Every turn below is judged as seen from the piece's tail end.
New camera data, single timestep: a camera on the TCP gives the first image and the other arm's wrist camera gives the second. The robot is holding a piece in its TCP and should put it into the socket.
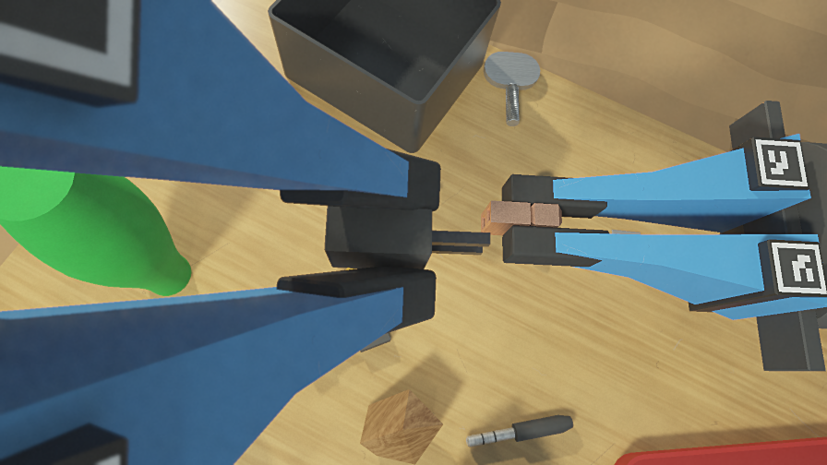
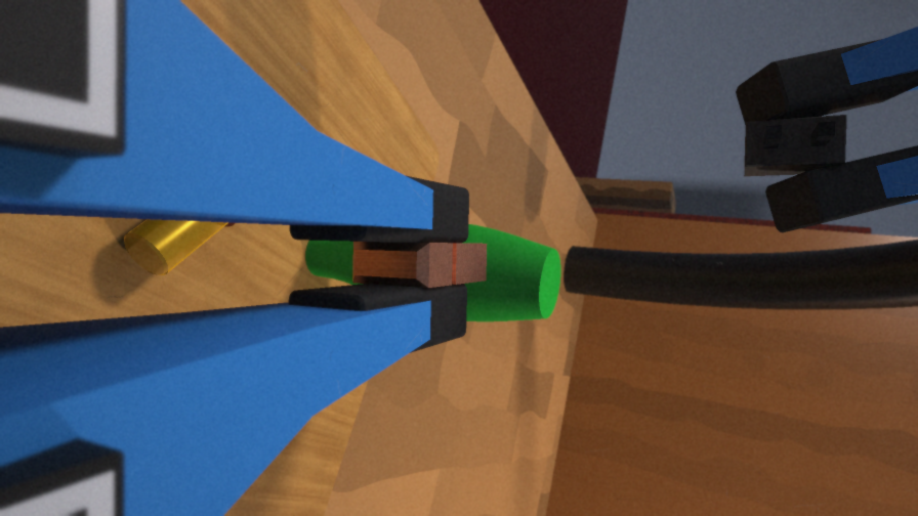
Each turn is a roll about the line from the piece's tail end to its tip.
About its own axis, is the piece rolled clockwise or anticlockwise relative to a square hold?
anticlockwise

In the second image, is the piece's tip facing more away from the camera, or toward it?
toward

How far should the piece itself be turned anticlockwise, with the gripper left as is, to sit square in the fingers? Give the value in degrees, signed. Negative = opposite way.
-16.0
